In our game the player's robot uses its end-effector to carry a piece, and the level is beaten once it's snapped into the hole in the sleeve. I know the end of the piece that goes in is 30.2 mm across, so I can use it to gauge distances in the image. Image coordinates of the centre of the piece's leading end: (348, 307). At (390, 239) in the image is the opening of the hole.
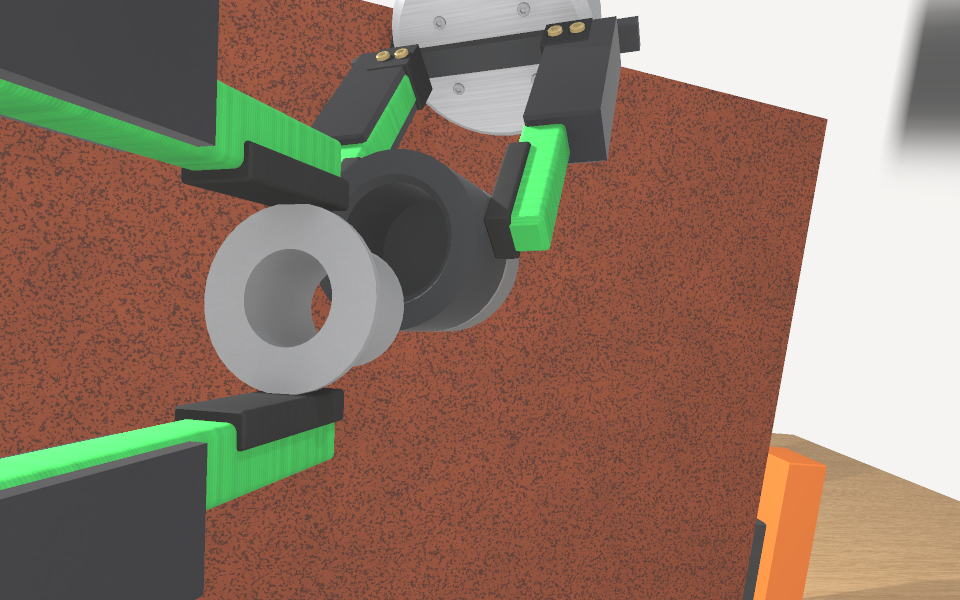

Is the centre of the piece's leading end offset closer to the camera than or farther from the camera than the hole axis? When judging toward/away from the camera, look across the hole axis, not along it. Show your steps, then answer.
Leading end at (348, 307), hole at (390, 239)
Gap along the axis ≈ 11.2 mm
Pushed straight in, it lands at (369, 308)
Its miss has a component of 7.9 px farther from the camera
Scale that way ≈ 3.31 px/mm
Offset = 7.9 / 3.31 = 2.4 mm
Final answer: farther
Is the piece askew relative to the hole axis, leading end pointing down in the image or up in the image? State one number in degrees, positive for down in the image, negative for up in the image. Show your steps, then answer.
Leading end at (348, 307)
20 mm back along its center line: (308, 301)
If it were straight, that would be at (302, 303)
The difference has a component of 3.9 px up in the image
At about 4.45 px/mm, that's 3.9 / 4.45 = 0.9 mm
Its rear end leans asin(0.9 / 20) = 3° that way, so its leading end points down in the image
Final answer: 3
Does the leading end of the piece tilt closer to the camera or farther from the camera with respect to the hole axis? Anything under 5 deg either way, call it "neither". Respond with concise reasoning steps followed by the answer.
If it were straight, the piece would be seen about 30° from end-on
It's seen about 27° from end-on
Its rear end leans 30 - 27 = 3° closer to the camera, so its leading end points farther from the camera
Final answer: neither
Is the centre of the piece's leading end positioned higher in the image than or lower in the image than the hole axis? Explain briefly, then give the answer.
Leading end at (348, 307), hole at (390, 239)
Gap along the axis ≈ 11.2 mm
Pushed straight in, it lands at (369, 308)
Its miss has a component of 72.1 px down in the image
Scale that way ≈ 3.71 px/mm
Offset = 72.1 / 3.71 = 19.4 mm
Final answer: lower
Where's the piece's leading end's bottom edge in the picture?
(336, 365)
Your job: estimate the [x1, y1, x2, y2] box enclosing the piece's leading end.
[295, 249, 403, 366]
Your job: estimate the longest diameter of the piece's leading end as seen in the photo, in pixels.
119
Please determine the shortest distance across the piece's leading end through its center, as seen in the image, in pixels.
108
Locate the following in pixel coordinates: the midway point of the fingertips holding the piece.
(317, 299)
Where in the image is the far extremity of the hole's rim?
(339, 231)
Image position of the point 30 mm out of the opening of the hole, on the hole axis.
(329, 221)
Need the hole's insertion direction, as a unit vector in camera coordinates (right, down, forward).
[0.32, 0.05, 0.95]
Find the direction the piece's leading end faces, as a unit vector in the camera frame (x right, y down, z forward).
[0.25, 0.08, 0.96]
